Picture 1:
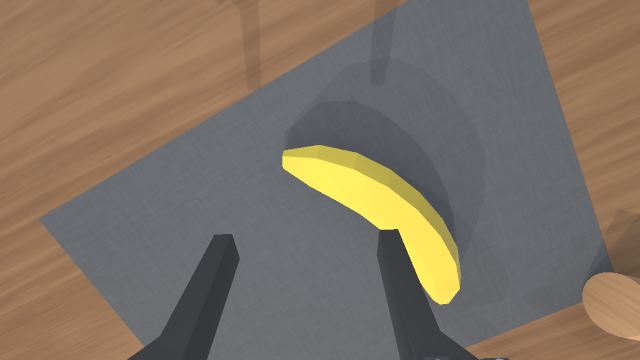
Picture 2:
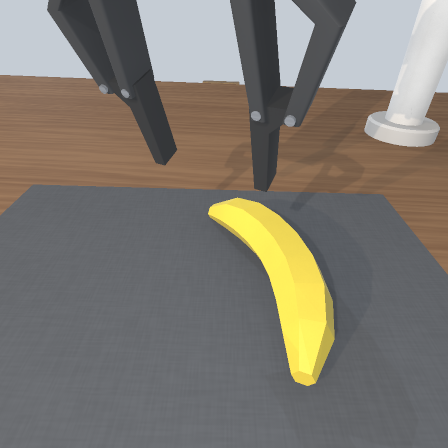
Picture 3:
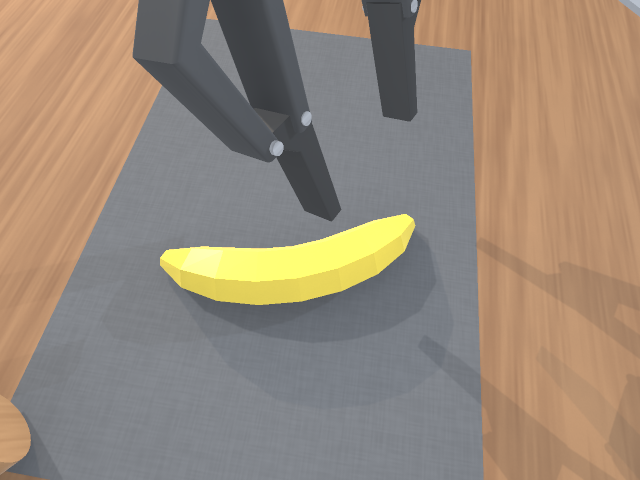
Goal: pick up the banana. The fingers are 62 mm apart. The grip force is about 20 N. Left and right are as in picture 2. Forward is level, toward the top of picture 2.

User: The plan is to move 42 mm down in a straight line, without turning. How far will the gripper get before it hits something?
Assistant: About 32 mm
